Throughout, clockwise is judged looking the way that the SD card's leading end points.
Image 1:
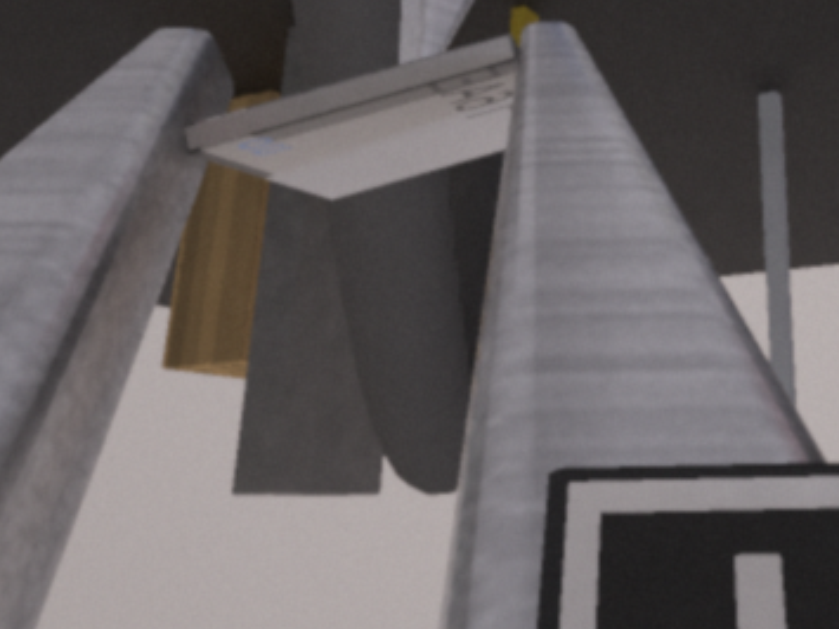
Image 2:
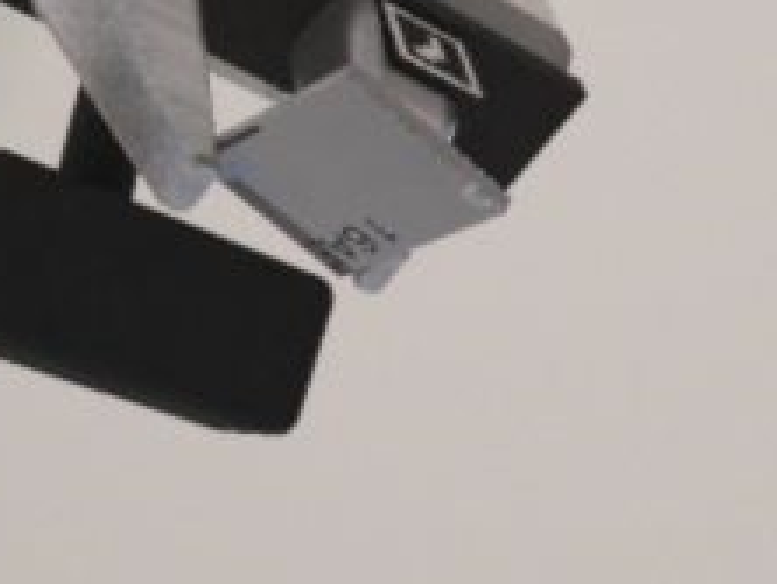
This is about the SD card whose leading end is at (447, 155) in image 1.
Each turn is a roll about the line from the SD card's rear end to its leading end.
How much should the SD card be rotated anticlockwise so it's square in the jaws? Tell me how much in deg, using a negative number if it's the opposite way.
-15

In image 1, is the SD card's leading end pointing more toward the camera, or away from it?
away

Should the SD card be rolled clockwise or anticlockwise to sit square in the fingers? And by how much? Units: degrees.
clockwise, 15°
